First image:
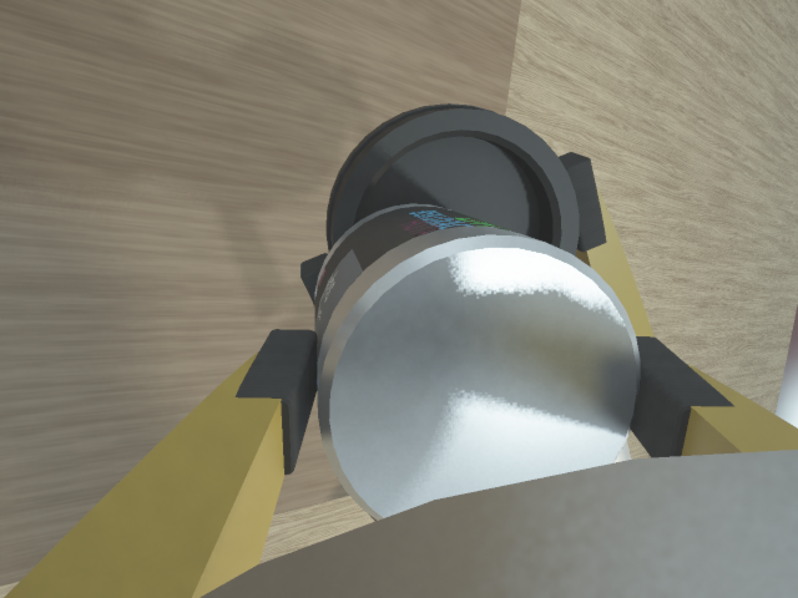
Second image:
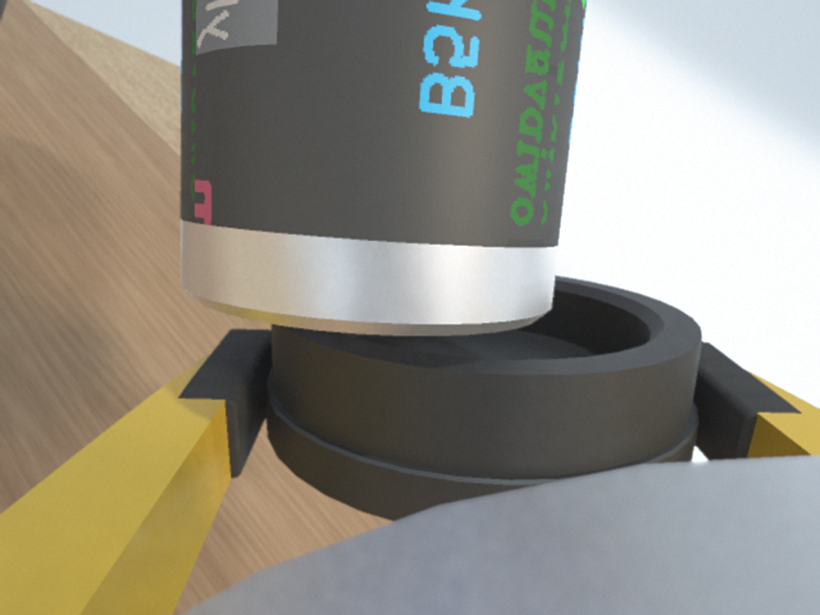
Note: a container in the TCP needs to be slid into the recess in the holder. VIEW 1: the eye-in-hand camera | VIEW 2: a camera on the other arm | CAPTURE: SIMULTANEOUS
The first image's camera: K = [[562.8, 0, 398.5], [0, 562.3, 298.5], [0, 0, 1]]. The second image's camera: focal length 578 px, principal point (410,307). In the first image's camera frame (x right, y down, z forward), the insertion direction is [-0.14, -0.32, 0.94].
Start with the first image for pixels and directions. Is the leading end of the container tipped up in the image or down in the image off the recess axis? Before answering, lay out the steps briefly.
Leading end at (412,301)
50 mm back along its center line: (449,352)
If it were straight, that would be at (447,368)
The difference has a component of 16.3 px up in the image
At about 3.82 px/mm, that's 16.3 / 3.82 = 4.3 mm
Its tail end leans asin(4.3 / 50) = 5° that way, so its leading end points down in the image
So: Down
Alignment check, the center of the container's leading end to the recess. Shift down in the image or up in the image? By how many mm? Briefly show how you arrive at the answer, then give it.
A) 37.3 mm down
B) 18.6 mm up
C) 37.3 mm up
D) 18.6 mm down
Leading end at (412,301), recess at (459,241)
Gap along the axis ≈ 3.1 mm
Pushed straight in, it lands at (411,298)
Its miss has a component of 55.3 px down in the image
Scale that way ≈ 2.97 px/mm
Offset = 55.3 / 2.97 = 18.6 mm
So: B
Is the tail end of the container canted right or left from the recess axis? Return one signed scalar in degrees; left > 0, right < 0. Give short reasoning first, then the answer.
Leading end at (412,301)
50 mm back along its center line: (449,352)
If it were straight, that would be at (447,368)
The difference has a component of 2.5 px right
At about 4.11 px/mm, that's 2.5 / 4.11 = 0.6 mm
Its tail end leans asin(0.6 / 50) = 1° that way, so its leading end points left
So: -1
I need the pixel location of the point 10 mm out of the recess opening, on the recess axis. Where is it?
(467,248)
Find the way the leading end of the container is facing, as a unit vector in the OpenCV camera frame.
[-0.15, -0.23, 0.96]
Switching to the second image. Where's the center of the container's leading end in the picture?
(370,297)
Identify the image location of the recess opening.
(478,302)
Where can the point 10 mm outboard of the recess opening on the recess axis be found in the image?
(481,253)
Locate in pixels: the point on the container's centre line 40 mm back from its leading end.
(384,61)
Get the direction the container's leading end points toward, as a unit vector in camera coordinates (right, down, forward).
[-0.07, 0.98, 0.17]
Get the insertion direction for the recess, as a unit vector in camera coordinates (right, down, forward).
[-0.03, 0.97, 0.24]
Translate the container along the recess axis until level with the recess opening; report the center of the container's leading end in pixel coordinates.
(369,314)
